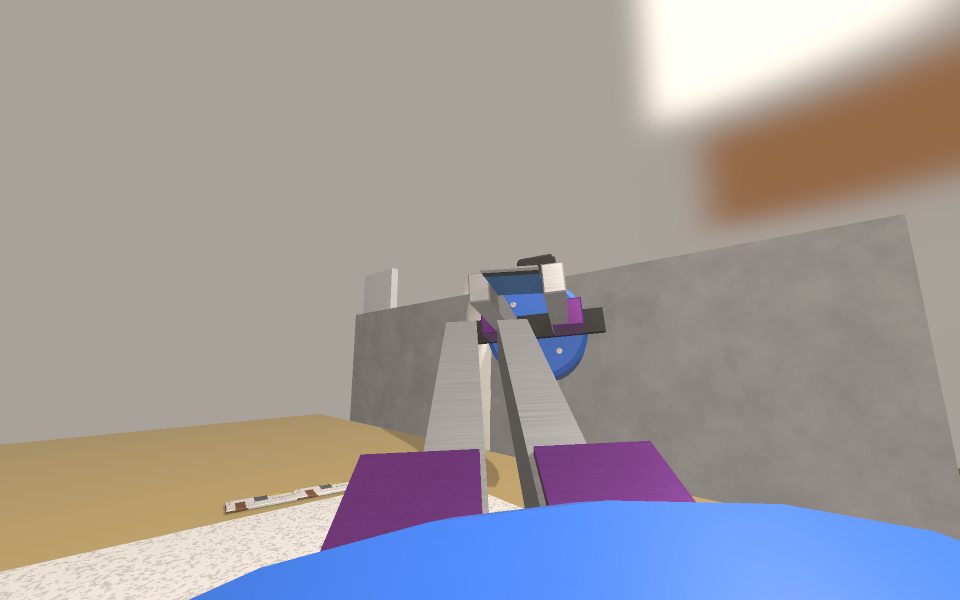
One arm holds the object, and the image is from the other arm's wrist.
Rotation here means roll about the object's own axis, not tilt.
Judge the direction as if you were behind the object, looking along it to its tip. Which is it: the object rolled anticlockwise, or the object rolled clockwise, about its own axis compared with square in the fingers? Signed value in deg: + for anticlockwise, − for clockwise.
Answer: 4.6

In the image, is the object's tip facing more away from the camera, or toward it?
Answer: toward

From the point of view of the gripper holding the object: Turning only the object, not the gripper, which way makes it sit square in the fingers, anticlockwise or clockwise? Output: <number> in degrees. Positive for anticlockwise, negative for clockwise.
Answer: -4.6

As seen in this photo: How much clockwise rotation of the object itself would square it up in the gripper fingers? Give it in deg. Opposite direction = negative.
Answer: -4.6
